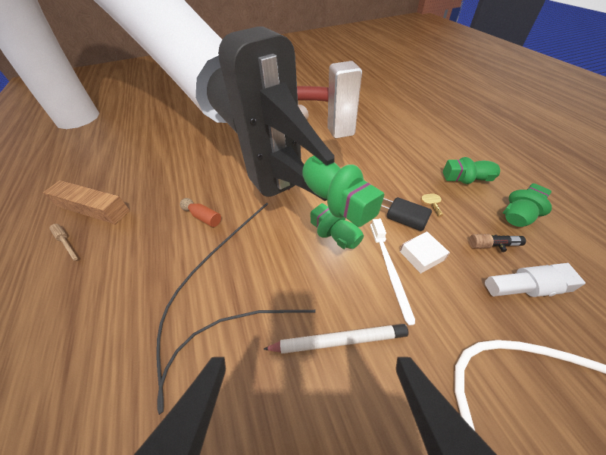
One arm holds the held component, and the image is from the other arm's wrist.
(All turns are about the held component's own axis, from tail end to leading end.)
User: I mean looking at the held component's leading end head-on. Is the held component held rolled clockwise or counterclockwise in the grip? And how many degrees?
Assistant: 5° clockwise

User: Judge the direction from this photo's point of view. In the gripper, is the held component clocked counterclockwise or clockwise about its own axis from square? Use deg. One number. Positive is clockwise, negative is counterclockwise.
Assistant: 5
